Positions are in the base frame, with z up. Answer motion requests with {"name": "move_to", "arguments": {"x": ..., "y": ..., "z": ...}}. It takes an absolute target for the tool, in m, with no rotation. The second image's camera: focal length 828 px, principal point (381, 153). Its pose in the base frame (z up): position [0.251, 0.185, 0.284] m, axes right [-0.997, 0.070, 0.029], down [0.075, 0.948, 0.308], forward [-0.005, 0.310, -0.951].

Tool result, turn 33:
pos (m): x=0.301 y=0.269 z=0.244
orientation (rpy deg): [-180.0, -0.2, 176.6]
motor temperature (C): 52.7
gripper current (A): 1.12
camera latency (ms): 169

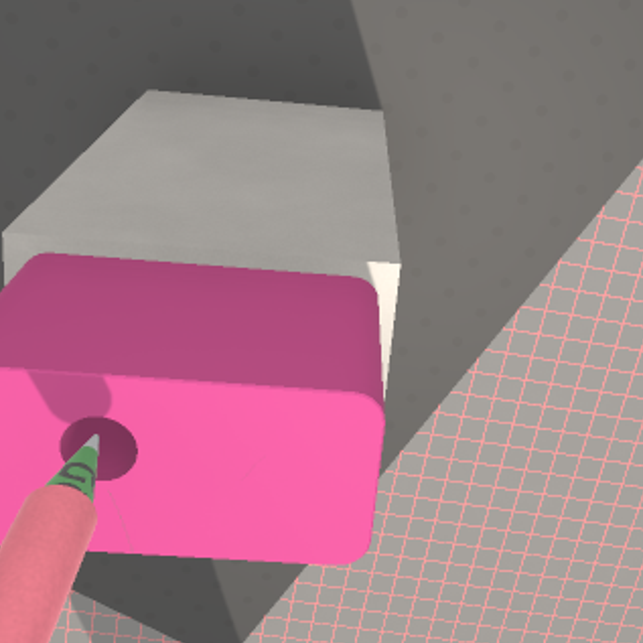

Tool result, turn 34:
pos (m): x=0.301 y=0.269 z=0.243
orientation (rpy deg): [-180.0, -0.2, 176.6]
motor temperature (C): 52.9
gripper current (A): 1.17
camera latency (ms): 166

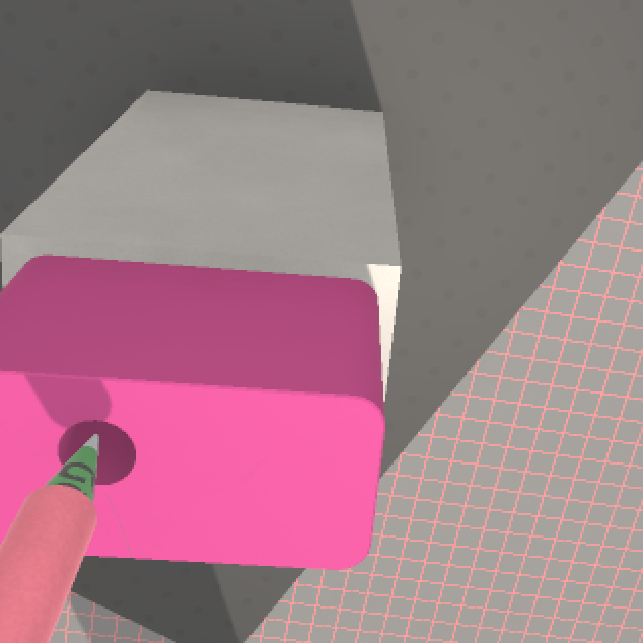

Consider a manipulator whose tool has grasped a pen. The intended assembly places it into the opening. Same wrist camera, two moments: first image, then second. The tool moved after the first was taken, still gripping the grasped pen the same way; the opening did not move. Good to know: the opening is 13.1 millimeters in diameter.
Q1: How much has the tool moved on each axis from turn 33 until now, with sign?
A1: x=0.000 y=0.000 z=-0.001
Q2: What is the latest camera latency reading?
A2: 166 ms
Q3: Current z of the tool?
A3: 0.243 m
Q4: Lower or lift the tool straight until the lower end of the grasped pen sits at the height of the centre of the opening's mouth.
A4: {"name": "move_to", "arguments": {"x": 0.301, "y": 0.269, "z": 0.243}}
